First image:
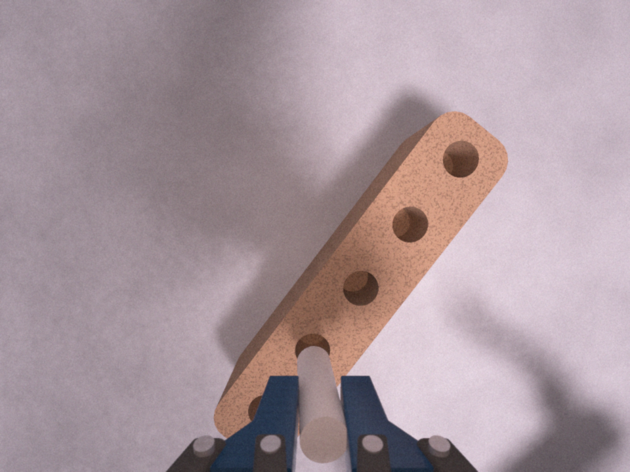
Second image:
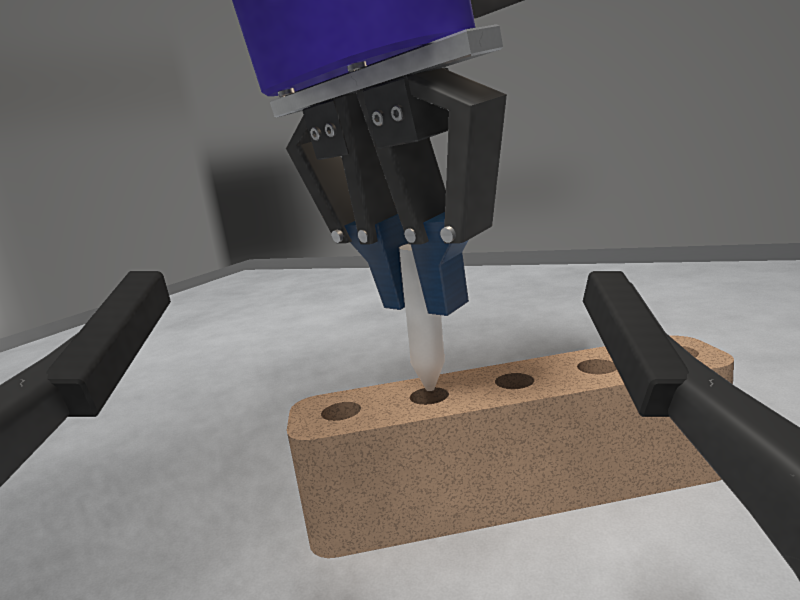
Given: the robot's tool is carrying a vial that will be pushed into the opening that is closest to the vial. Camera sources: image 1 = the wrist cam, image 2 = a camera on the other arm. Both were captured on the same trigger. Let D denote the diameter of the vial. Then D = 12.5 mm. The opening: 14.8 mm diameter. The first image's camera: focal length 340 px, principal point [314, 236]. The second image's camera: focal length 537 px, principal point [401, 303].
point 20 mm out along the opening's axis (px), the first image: [313, 374]
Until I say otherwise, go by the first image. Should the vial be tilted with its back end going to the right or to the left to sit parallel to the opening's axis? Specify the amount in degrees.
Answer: left, 2.4 degrees
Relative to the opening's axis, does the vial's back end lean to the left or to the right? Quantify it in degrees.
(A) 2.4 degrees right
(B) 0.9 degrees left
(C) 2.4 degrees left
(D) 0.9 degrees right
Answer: A
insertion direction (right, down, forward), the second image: [0.12, 0.96, 0.26]
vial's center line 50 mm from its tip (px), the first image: [322, 428]
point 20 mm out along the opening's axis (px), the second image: [423, 345]
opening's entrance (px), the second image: [429, 395]
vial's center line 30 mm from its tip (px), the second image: [423, 313]
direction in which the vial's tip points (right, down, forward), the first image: [-0.07, -0.09, 0.99]
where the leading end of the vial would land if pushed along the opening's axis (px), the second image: [430, 394]
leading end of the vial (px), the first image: [311, 349]
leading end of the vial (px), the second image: [430, 389]
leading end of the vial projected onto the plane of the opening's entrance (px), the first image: [311, 347]
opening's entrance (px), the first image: [312, 350]
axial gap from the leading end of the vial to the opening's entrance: 2.0 mm
